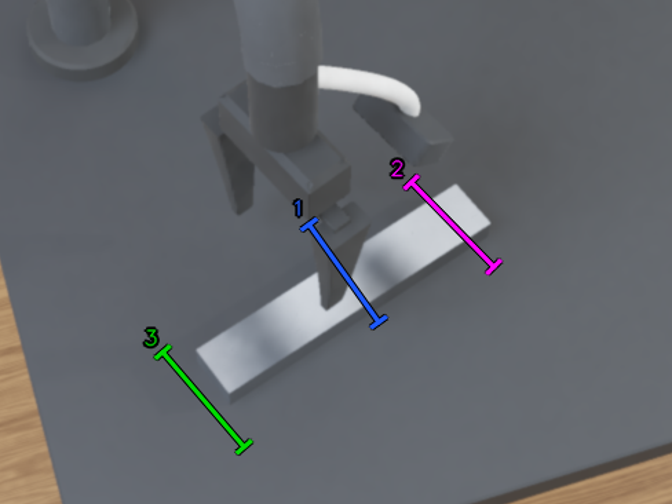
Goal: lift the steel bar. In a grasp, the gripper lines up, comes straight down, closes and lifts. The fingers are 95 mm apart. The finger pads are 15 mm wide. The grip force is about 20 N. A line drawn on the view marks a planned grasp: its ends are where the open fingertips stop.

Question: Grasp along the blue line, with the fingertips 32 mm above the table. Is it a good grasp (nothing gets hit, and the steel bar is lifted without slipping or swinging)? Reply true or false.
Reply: false
